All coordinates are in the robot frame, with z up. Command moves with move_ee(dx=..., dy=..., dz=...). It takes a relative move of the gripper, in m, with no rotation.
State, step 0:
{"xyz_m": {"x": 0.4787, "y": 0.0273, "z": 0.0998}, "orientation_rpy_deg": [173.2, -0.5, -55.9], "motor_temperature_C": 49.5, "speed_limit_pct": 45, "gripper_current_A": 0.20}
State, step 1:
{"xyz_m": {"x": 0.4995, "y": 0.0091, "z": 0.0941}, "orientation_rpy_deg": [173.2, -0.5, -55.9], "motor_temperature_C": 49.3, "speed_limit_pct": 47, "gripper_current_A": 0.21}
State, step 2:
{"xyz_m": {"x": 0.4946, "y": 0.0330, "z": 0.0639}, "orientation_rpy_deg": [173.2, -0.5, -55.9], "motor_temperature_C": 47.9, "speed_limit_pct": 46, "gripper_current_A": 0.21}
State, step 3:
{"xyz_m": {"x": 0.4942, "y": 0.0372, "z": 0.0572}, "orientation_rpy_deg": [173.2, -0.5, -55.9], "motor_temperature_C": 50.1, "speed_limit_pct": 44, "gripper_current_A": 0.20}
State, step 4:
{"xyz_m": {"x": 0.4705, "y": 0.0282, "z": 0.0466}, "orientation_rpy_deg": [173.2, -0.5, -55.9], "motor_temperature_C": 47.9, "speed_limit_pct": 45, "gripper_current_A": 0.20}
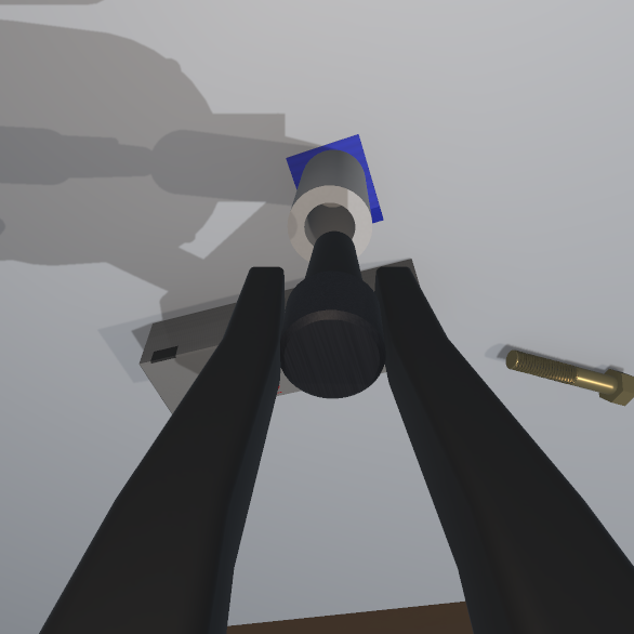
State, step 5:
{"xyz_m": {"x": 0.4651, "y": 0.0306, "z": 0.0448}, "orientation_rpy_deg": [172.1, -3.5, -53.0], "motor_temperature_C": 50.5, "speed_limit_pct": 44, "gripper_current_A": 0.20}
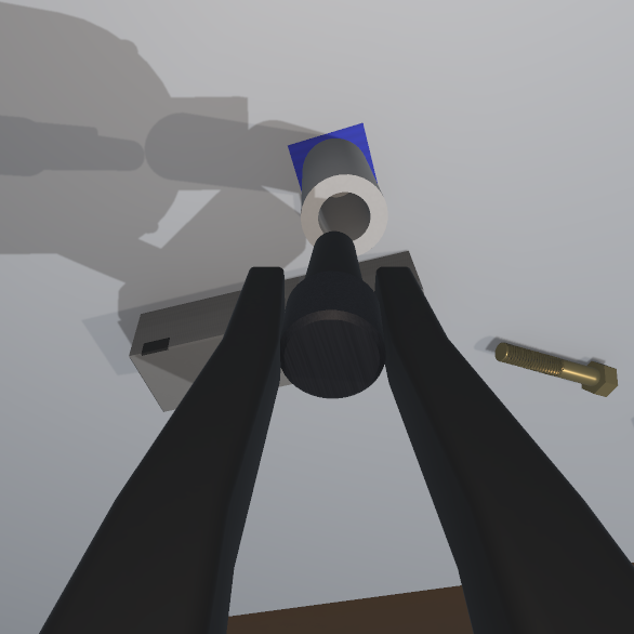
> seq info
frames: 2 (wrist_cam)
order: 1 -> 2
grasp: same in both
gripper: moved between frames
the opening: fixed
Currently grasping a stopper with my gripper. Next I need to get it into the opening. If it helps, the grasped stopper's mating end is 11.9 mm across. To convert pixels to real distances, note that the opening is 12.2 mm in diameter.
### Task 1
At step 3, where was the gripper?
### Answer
{"x": 0.4942, "y": 0.0372, "z": 0.0572}
